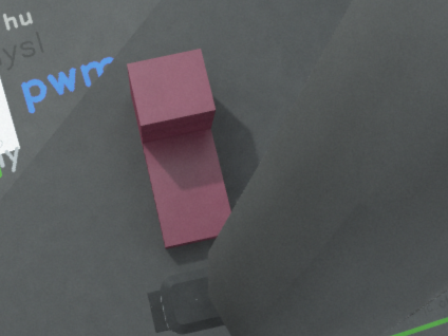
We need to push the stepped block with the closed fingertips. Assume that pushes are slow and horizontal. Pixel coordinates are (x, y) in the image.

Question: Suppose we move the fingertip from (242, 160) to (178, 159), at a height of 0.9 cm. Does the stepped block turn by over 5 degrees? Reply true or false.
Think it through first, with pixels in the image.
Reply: In the image, it goes mostly left.
The center of mass is at (175, 127). Projected to the push's height, it's at (175, 133).
The push's line passes below the center of mass.
Pushing left, below the center of mass, turns it clockwise.
Answer: true
